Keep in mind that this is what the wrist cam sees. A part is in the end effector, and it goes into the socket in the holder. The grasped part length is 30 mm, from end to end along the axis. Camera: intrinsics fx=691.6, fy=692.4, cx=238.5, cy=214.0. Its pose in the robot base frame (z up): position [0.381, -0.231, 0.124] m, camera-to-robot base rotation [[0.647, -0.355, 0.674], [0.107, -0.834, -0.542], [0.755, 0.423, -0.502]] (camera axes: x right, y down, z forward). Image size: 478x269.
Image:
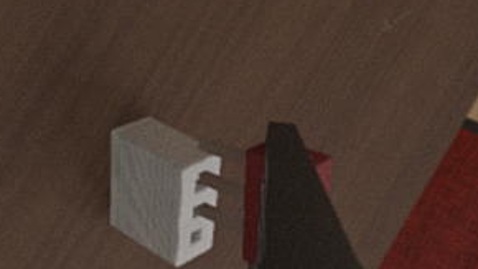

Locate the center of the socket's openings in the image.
[198, 211]

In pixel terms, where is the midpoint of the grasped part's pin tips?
[202, 176]

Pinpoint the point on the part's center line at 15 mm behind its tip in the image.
[255, 198]

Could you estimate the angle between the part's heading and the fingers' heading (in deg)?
51°

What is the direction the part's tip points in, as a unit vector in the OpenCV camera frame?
[-0.76, -0.33, 0.56]

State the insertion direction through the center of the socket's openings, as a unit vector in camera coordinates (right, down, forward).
[-0.75, -0.42, 0.50]

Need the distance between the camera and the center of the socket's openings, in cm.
17.9 cm

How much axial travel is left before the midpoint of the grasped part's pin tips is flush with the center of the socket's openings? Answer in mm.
12.4 mm

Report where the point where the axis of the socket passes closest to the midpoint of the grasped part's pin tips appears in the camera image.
[234, 232]

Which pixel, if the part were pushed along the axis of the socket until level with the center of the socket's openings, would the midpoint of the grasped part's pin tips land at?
[162, 154]

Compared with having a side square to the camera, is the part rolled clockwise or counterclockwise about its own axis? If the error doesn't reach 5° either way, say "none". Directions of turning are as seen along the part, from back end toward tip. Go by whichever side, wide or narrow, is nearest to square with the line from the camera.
counterclockwise

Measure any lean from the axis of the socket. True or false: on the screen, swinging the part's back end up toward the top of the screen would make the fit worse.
True

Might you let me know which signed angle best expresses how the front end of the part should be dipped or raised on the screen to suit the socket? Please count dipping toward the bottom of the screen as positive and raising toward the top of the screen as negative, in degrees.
-5°

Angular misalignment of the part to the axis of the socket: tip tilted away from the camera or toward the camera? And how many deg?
away, 4°

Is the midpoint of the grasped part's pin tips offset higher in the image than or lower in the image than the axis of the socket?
higher

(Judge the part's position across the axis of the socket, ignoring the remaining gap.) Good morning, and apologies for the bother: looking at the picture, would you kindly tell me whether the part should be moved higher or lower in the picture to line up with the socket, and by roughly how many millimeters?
Lower, by 7.6 mm

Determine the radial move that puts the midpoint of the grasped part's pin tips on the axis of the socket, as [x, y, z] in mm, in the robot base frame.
[14.4, -21.4, 0.0]

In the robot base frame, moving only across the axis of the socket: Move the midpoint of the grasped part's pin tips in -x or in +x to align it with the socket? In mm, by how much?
+x, 14.4 mm

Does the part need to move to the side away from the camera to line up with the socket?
Yes

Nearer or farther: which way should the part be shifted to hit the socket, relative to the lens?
Farther

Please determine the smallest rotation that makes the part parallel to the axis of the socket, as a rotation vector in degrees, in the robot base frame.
[6, 0, 0]
